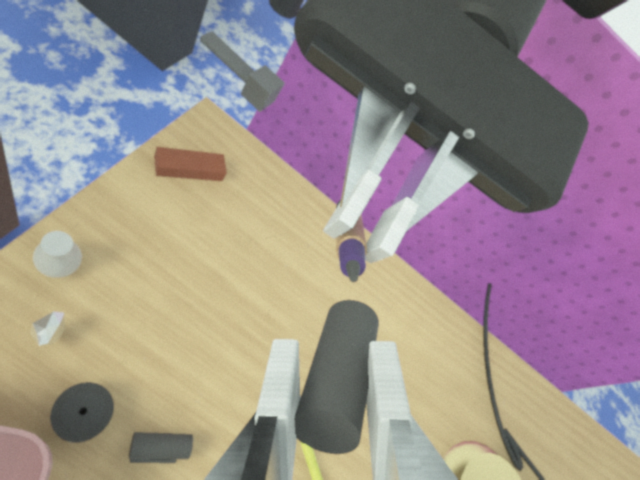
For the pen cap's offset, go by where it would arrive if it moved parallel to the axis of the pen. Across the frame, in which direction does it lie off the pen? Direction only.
left
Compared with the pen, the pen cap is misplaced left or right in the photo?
Left
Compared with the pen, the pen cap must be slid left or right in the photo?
Right
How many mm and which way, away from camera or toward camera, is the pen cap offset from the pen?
1 mm away from the camera.
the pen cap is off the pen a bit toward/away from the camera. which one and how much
away, 1 mm
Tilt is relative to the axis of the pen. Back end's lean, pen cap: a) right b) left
b
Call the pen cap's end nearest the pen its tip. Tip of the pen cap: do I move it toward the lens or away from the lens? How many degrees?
Away from the lens, 8°
